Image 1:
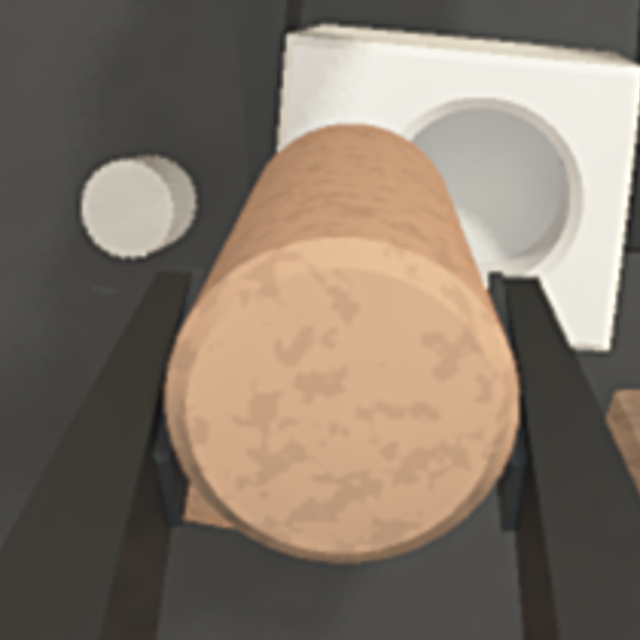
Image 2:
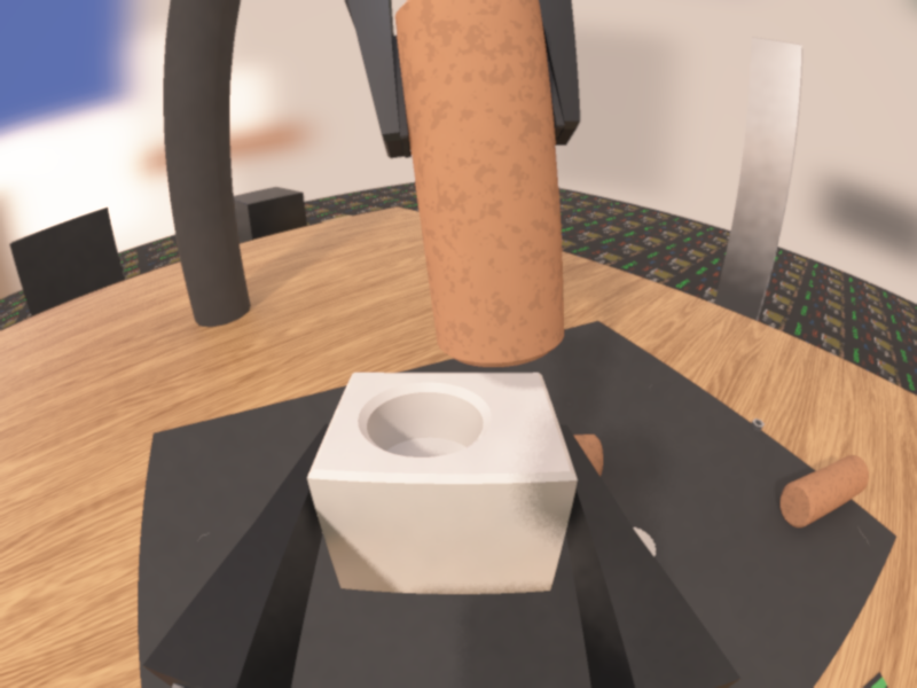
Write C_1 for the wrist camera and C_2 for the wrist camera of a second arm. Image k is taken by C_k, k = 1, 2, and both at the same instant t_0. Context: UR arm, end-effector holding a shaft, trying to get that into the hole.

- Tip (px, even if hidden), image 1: (351, 221)
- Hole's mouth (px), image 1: (479, 200)
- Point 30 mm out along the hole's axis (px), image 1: (477, 241)
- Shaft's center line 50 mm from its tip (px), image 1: (346, 323)
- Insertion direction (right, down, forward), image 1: [0.08, -0.07, 0.99]
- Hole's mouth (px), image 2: (424, 415)
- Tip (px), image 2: (501, 341)
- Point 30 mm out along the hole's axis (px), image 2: (419, 301)
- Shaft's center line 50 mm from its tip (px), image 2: (480, 118)
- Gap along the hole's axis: 19.8 mm
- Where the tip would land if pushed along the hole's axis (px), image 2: (497, 412)
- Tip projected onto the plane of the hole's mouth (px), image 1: (366, 196)
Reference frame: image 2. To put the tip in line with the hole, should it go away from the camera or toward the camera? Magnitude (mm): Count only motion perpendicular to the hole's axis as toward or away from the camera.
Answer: Toward, 1.4 mm
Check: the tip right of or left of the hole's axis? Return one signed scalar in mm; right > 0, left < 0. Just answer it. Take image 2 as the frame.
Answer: 18.4
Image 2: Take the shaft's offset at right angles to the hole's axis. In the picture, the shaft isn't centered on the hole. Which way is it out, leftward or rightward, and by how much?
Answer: Rightward, 18.4 mm
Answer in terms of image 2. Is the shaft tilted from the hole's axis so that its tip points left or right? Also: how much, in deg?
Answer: Right, 6°
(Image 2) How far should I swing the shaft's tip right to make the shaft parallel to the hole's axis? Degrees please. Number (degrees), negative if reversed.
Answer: -6
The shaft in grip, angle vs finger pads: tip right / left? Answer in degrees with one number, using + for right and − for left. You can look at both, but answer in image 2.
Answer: 1
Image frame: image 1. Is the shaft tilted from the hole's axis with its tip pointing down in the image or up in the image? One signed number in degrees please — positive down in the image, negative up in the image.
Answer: 0
